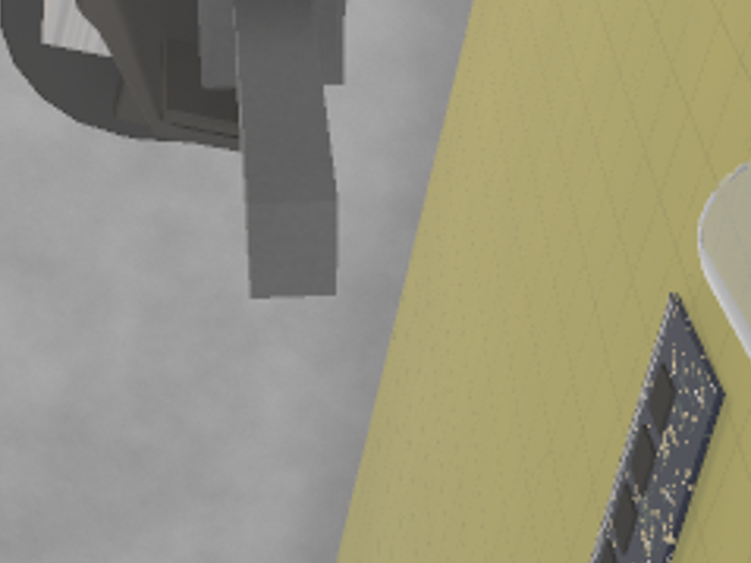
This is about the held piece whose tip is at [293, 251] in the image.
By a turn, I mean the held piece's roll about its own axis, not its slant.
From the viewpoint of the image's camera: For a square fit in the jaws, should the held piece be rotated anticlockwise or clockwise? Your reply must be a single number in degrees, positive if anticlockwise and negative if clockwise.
-17
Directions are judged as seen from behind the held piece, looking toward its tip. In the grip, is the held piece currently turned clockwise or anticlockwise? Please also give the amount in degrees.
17 deg clockwise
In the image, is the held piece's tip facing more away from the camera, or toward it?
toward
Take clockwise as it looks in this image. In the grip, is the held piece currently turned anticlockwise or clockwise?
anticlockwise
